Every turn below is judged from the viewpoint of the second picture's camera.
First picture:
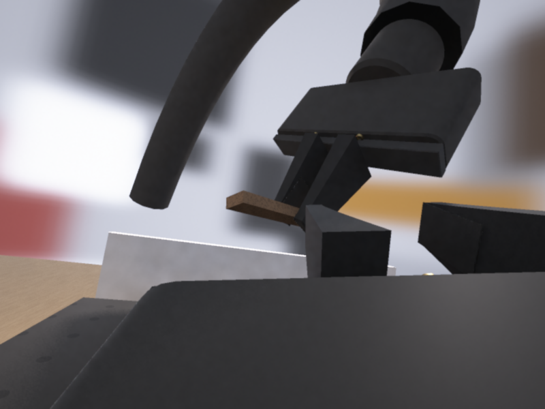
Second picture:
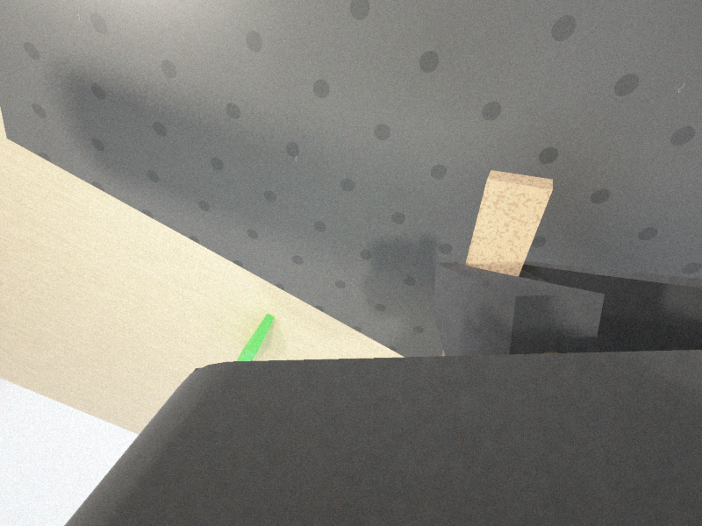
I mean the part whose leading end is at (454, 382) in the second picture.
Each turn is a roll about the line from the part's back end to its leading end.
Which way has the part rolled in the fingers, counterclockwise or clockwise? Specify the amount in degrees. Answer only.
28 degrees clockwise
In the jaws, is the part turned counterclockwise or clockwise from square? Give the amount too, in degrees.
28 degrees clockwise
